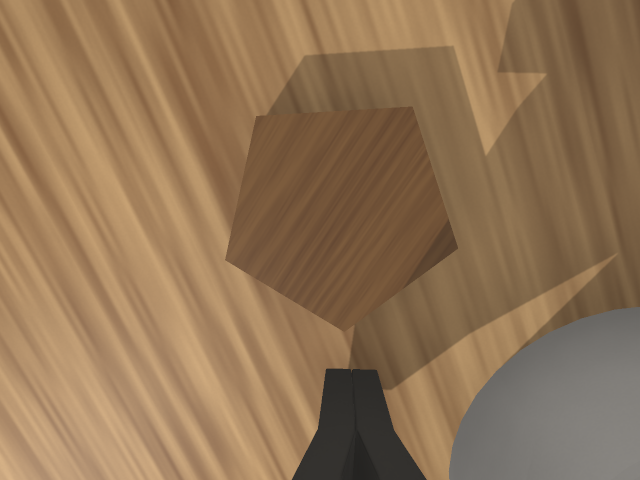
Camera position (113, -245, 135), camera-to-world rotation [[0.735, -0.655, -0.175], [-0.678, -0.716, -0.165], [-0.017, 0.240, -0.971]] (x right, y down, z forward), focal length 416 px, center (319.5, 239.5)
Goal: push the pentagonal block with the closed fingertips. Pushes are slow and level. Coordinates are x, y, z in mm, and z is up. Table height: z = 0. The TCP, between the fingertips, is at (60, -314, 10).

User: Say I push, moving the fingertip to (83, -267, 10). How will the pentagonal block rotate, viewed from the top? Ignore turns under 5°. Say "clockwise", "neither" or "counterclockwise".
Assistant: clockwise

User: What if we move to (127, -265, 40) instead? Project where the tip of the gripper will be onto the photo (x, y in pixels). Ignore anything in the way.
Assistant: (432, 158)
